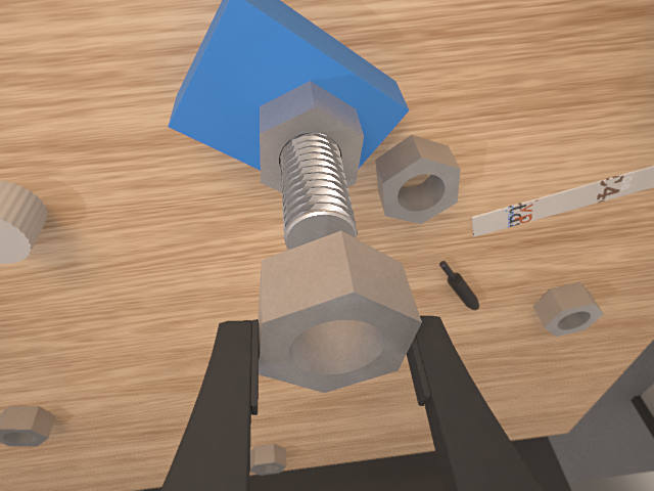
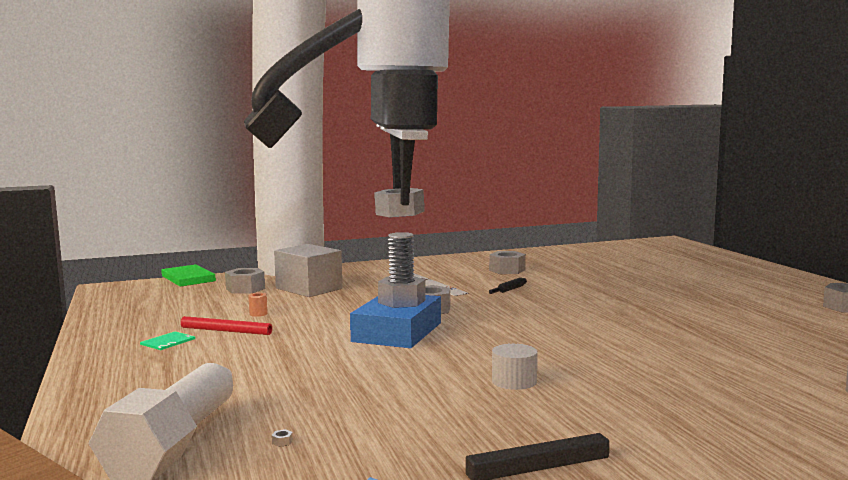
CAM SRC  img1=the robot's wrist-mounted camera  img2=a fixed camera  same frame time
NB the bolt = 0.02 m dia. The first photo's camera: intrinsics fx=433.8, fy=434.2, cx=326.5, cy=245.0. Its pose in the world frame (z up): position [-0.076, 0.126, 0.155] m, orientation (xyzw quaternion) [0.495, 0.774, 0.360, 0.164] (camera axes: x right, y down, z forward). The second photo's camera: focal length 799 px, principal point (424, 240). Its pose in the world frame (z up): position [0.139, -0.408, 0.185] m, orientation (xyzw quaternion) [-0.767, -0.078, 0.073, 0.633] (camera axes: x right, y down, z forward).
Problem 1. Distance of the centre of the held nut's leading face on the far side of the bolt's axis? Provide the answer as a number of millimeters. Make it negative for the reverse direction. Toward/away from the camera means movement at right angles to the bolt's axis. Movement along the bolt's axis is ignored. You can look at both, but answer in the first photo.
-0.1
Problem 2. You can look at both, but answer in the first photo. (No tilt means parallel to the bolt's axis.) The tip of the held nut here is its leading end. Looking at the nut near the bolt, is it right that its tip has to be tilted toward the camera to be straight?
Yes
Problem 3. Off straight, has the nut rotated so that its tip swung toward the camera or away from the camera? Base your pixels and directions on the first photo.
Away from the camera
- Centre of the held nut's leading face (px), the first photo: (327, 287)
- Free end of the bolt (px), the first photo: (321, 240)
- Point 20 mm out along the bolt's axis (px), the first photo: (329, 301)
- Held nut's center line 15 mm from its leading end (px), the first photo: (335, 341)
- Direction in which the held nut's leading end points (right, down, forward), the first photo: [-0.12, -0.69, 0.72]
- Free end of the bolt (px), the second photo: (400, 234)
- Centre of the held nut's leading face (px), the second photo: (400, 213)
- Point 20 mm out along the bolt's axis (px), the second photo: (400, 208)
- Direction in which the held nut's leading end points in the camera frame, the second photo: [0.06, 0.98, 0.19]
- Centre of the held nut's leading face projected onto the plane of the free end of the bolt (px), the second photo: (400, 234)
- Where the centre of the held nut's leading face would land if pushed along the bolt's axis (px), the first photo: (321, 239)
